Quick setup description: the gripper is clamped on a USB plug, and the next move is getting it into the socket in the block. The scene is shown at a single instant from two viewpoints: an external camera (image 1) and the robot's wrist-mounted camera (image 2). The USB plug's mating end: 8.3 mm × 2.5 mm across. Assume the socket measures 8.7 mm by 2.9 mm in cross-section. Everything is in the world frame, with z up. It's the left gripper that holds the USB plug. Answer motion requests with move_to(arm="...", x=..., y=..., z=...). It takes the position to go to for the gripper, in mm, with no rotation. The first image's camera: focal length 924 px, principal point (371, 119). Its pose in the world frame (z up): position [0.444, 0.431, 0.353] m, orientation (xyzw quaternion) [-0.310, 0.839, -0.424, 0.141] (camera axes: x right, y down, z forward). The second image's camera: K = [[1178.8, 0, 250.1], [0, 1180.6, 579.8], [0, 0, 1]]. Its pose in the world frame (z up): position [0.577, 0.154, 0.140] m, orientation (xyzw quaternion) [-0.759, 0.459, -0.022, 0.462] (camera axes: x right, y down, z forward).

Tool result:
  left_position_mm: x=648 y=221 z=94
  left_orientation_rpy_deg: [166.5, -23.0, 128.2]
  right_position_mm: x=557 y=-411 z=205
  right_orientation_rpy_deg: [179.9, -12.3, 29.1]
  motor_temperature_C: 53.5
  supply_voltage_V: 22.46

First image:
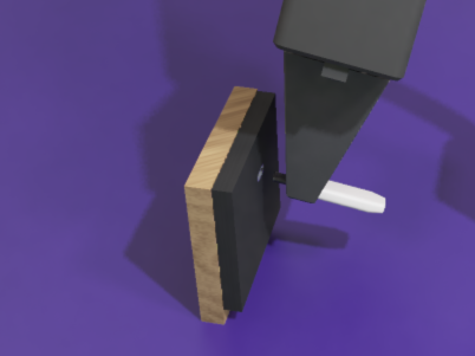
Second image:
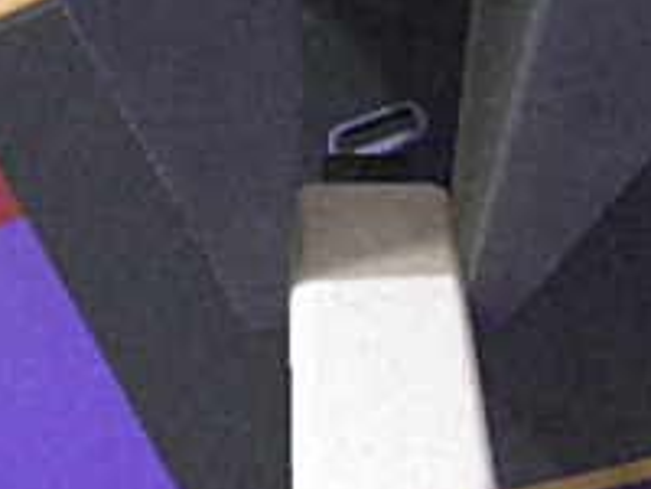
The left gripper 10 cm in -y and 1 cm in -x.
move_to(arm="left", x=638, y=121, z=94)
